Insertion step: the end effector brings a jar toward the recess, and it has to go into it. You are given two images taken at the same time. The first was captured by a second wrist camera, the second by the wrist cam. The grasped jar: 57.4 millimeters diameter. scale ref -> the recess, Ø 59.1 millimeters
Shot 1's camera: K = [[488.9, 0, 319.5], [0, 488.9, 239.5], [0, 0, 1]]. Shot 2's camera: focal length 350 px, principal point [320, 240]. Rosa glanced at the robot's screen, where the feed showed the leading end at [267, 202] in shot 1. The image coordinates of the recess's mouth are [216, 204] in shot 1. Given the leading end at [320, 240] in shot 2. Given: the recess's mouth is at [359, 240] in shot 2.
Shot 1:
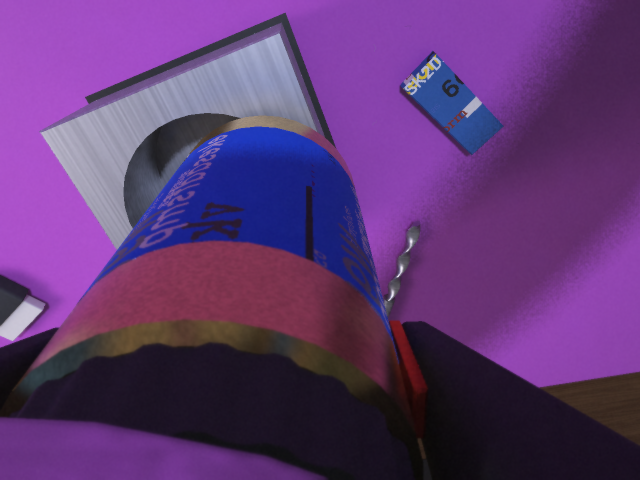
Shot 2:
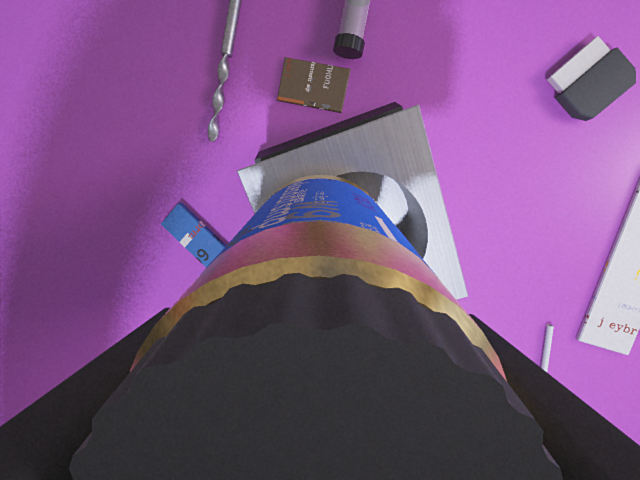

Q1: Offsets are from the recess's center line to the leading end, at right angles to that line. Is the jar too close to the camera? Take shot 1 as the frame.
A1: Yes.
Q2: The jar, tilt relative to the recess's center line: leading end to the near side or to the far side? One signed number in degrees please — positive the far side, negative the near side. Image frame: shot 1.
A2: -1
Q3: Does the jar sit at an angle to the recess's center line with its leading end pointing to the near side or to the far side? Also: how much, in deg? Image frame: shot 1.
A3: Near side, 1°
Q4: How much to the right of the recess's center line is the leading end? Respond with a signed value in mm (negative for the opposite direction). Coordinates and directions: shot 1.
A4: +16
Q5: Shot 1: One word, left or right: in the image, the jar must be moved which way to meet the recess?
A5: left
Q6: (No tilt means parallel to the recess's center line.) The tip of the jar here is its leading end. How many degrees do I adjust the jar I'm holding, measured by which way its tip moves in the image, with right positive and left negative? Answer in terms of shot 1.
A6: -2°
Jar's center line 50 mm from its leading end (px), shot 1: [252, 283]
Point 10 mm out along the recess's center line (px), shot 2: [360, 247]
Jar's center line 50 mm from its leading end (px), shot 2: [319, 288]
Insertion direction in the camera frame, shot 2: [0.05, -0.28, 0.96]
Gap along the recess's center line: 1 mm
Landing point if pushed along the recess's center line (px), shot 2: [320, 240]
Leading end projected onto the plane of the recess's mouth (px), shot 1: [268, 201]
